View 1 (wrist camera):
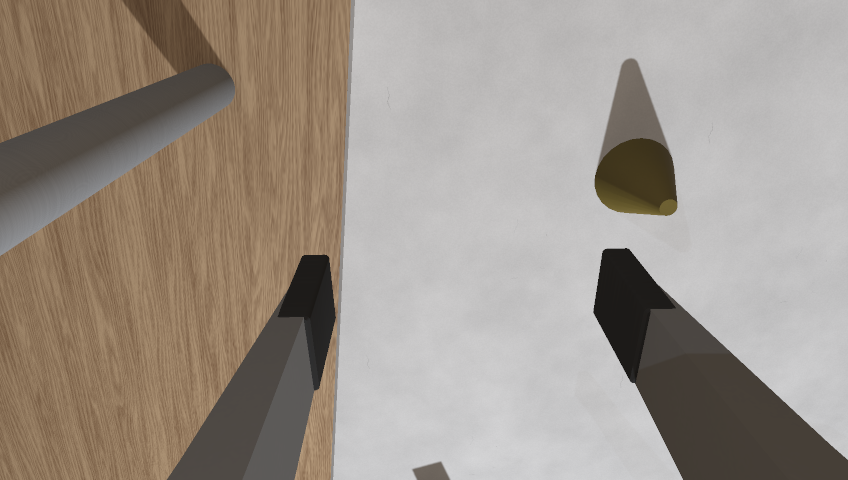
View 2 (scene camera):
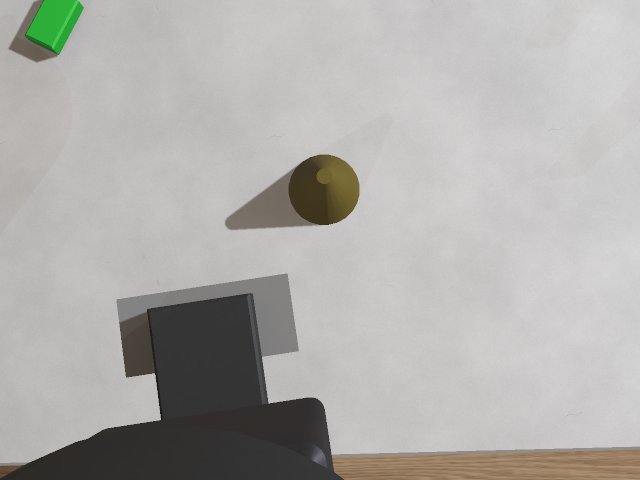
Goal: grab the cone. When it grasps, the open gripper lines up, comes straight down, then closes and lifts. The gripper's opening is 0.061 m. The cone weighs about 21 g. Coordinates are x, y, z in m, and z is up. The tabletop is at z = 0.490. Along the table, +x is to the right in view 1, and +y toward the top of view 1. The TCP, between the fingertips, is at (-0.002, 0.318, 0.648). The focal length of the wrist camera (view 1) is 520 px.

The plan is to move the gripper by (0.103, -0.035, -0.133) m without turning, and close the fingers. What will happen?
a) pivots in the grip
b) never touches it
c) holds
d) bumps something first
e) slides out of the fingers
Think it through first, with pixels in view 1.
Open fingertips: (587, 204) and (711, 201)
Their height above the table: 0.025 m
Way in: clear.
The fingers overlap it by 0.017 m from their tips.
Width at the pads: 0.020 m
Once gripped, the pads press on it about 20° from head-on.
Weight: about 21 g
Center of mass: (643, 185), 0.003 m horizontally from the middle of where it's gripped
The pads can hold that.
Answer: c

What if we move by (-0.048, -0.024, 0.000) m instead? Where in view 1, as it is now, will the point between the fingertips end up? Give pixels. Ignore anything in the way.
(269, 369)

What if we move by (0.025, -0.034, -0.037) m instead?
(528, 313)

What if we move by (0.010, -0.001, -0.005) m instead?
(503, 277)

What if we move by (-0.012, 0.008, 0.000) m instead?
(414, 253)

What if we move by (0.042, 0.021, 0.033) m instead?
(755, 275)

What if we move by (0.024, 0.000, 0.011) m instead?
(581, 312)

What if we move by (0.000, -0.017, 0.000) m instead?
(462, 343)
